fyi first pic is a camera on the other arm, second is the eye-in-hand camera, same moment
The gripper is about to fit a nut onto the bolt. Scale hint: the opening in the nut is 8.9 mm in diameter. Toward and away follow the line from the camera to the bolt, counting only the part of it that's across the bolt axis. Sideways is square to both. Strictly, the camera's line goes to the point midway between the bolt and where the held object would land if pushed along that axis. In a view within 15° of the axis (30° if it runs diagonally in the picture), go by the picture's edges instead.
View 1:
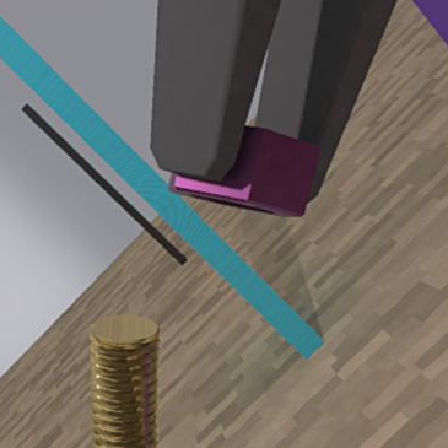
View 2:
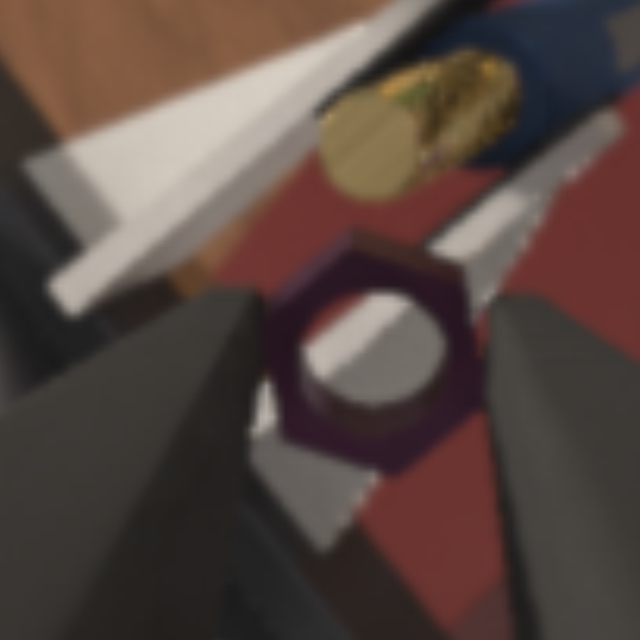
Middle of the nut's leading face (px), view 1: x=232, y=204
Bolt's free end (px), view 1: x=125, y=327
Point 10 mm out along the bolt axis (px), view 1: x=125, y=239
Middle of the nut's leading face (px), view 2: x=374, y=336
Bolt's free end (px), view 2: x=368, y=147
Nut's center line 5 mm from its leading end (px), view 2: x=373, y=357
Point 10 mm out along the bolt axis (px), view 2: x=317, y=171
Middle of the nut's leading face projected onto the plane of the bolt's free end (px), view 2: x=442, y=286
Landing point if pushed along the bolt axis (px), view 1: x=225, y=334
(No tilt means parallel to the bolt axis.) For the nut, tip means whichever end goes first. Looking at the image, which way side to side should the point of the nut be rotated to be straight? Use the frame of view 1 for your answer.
Right
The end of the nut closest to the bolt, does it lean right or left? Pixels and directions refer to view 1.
It leans left.
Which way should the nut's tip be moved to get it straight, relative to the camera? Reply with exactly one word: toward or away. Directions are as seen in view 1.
away
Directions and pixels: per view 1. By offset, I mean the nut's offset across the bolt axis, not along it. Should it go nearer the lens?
No
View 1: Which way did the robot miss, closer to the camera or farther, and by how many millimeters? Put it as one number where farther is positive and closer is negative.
-1.3 mm
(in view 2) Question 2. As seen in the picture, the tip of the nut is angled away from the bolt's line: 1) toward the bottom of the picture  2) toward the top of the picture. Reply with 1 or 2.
2
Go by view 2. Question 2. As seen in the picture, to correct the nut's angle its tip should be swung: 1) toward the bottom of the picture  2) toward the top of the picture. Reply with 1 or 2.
1
